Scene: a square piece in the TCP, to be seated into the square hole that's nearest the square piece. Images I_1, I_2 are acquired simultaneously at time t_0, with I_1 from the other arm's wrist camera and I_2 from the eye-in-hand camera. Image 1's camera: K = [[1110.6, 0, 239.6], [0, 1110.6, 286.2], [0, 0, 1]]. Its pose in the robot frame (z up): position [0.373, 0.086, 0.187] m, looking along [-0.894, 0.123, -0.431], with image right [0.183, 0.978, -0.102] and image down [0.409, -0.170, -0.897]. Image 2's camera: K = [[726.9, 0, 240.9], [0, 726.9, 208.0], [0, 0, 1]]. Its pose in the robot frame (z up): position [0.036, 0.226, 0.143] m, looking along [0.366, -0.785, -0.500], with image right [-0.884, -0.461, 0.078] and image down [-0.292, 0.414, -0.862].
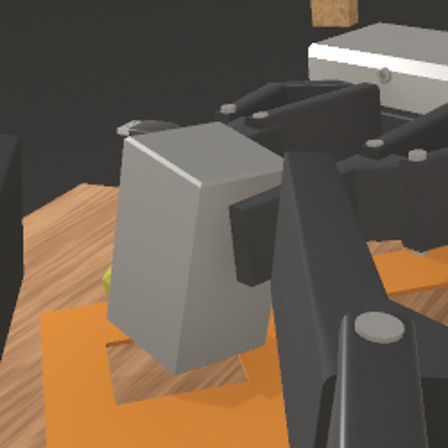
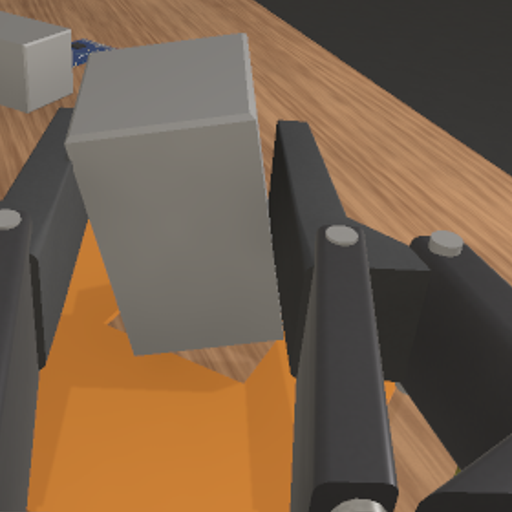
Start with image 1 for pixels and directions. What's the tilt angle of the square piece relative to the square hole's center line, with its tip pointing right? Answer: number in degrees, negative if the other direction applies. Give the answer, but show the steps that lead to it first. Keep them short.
Tip at (185, 334)
50 mm back along its center line: (208, 171)
If it were straight, that would be at (161, 166)
The difference has a component of 44.8 px right
At about 3.85 px/mm, that's 44.8 / 3.85 = 11.6 mm
Its tail end leans asin(11.6 / 50) = 13° that way, so its tip points left
Final answer: -13
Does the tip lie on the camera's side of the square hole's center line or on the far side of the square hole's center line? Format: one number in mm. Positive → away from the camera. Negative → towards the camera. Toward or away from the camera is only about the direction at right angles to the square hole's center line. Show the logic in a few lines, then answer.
Image 1: tip at (185, 334), square hole at (174, 361)
Image 2: tip at (209, 296), square hole at (211, 308)
Let g be the gap along the axis, d the offset away from image 1's camera, and s the offset to the right in image 1
s ≈ 4.1 mm
In image 1 it looks 6.9 mm out along the axis: 0.88 g + 0.48 d = 6.9
In image 2 it looks -0.7 mm across the axis (right is positive): 0.86 d - 0.51 s = -0.7
Solving: g = 7.0 mm, d = 1.6 mm
Final answer: 1.6
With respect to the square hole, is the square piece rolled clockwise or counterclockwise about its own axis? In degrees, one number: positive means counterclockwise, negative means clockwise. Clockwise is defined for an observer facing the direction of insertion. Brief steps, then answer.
Across its tip, its midline runs from (141, 348) to (225, 321)
Matched to the square hole, that would run from (132, 333) to (237, 335)
So it's rolled about 30° counterclockwise
Final answer: 30
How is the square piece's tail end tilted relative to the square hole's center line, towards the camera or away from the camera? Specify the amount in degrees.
Towards, 5°
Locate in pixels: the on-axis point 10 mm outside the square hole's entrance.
(169, 329)
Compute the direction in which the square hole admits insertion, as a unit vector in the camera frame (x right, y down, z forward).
[0.10, 0.90, 0.43]
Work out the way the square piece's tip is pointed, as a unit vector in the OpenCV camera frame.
[-0.14, 0.86, 0.48]
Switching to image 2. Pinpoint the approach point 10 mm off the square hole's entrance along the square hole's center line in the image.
(213, 274)
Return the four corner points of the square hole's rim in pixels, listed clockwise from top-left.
(102, 323), (185, 250), (310, 295), (243, 383)
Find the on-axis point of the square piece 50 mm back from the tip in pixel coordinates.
(169, 108)
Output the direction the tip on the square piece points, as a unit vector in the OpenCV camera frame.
[0.12, 0.77, 0.62]
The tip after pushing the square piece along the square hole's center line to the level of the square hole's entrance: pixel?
(207, 320)
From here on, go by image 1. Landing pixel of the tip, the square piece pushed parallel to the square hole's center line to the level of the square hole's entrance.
(188, 356)
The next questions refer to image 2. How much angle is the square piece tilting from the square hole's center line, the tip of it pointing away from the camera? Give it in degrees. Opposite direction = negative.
9
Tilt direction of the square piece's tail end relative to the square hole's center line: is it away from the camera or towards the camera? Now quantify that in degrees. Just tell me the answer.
Towards, 9°
